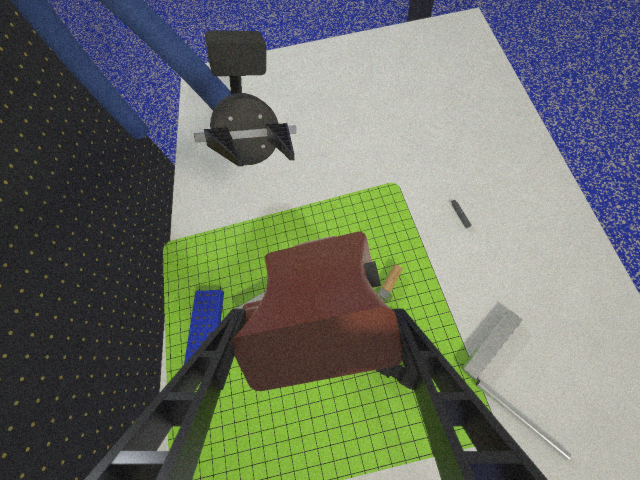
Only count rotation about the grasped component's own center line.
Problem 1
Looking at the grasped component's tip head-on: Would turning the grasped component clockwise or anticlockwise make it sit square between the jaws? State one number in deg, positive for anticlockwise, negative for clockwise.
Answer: 15
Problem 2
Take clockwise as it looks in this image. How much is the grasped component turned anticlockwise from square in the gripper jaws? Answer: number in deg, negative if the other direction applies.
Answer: 15
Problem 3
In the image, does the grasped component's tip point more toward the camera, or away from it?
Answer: Away
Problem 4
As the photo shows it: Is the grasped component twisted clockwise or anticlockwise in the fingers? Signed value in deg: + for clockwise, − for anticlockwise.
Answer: -15
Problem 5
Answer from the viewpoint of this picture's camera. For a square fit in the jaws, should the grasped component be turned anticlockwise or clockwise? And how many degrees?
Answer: Clockwise, 15°
